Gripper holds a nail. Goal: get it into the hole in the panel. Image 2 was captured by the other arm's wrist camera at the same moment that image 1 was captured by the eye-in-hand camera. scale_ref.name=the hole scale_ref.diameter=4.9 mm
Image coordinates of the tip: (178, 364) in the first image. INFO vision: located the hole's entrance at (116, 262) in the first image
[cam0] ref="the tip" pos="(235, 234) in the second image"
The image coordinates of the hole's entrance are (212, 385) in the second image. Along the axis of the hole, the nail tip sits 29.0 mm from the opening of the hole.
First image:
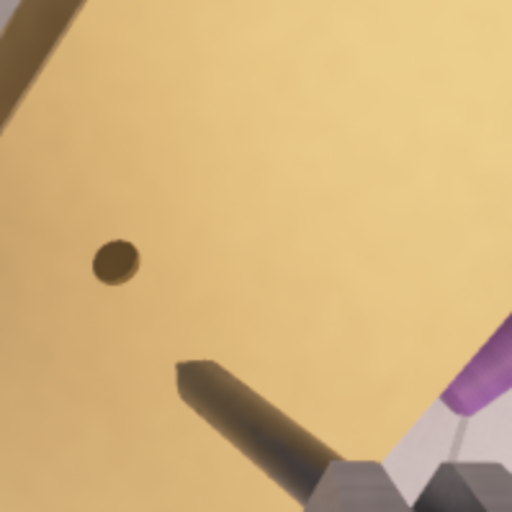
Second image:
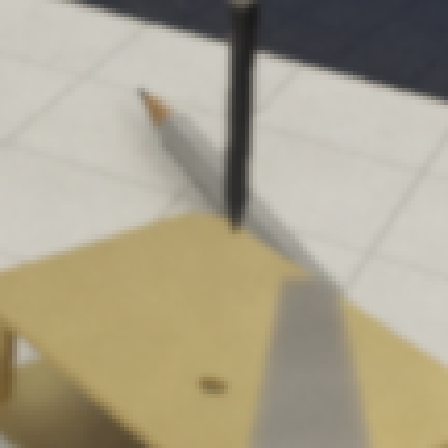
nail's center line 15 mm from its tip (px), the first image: (240, 415)
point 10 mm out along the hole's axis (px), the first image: (141, 293)
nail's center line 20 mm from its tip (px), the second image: (240, 110)
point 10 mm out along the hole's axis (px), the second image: (221, 333)
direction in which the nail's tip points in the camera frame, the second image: [0.01, 0.86, 0.51]
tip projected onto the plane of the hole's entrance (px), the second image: (209, 390)
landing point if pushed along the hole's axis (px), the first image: (99, 263)

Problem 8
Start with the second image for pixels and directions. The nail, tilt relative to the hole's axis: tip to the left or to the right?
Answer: right

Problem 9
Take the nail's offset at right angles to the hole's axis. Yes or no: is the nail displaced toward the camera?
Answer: Yes

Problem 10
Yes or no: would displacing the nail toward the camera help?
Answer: No

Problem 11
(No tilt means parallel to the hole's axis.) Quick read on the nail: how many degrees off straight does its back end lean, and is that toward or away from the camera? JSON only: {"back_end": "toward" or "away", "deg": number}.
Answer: {"back_end": "away", "deg": 2}

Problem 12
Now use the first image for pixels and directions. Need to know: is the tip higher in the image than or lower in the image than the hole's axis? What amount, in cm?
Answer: lower, 0.01 cm
